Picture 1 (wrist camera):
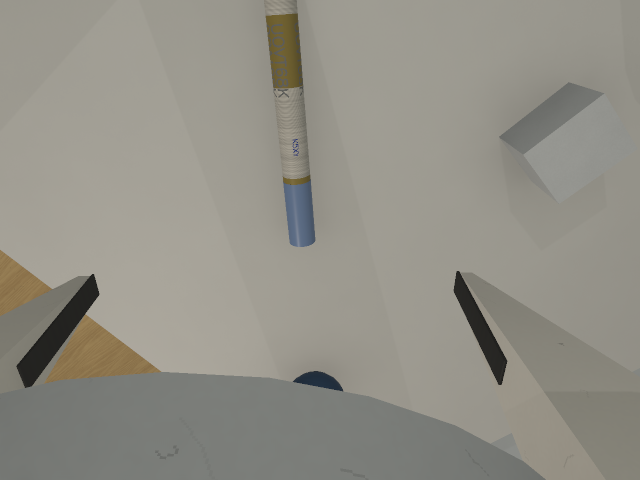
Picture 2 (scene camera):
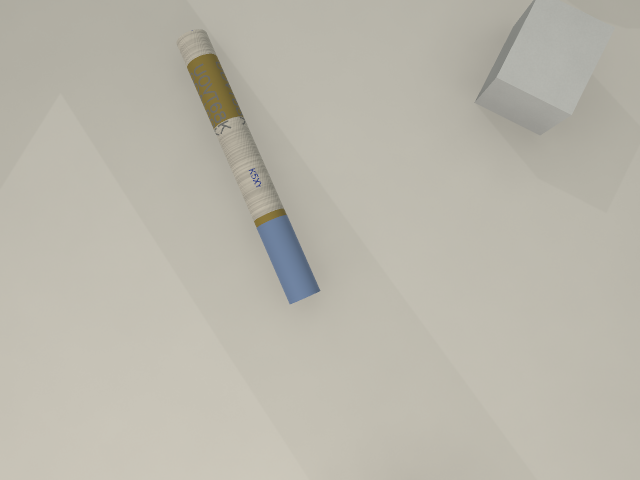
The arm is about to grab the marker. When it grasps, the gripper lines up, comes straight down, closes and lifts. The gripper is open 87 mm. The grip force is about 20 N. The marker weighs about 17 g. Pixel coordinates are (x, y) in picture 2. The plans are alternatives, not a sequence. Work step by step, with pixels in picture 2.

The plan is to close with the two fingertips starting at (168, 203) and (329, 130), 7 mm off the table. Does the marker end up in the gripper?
Way in: clear.
The fingers overlap it by 9 mm from their tips.
Width at the pads: 15 mm
Once gripped, the pads press on it head-on.
Weight: about 17 g
Center of mass: (247, 166), 0 mm horizontally from the middle of where it's gripped
The pads can hold that.
Answer: Yes.

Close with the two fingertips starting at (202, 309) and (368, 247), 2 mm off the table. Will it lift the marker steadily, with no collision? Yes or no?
Way in: clear.
The fingers overlap it by 14 mm from their tips.
Width at the pads: 15 mm
Once gripped, the pads press on it head-on.
Weight: about 17 g
Center of mass: (247, 166), 58 mm horizontally from the middle of where it's gripped
The pads can hold that.
Answer: Yes
